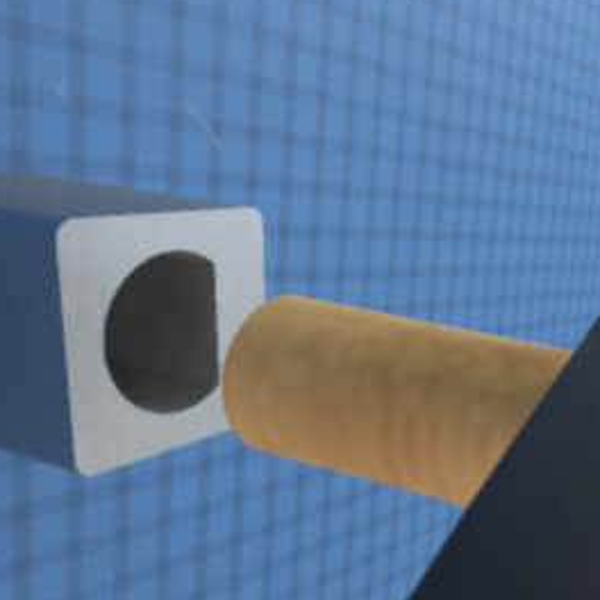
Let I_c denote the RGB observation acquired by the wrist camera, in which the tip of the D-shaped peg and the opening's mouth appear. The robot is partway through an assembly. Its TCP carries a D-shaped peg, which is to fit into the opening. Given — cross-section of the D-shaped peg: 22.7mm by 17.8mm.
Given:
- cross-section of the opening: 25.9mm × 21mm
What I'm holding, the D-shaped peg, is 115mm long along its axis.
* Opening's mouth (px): (176, 333)
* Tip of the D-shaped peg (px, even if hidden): (276, 372)
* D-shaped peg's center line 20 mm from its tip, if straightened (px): (393, 398)
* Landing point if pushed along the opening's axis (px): (152, 344)
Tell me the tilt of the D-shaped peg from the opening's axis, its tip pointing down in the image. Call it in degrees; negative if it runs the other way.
0
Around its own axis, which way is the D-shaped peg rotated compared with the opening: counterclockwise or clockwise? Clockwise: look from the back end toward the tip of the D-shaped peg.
Counterclockwise
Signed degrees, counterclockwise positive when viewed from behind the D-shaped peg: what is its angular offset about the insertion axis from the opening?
+13
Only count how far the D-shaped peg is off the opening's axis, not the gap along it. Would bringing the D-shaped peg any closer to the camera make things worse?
Yes
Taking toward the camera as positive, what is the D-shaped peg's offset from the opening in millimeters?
3.9 mm
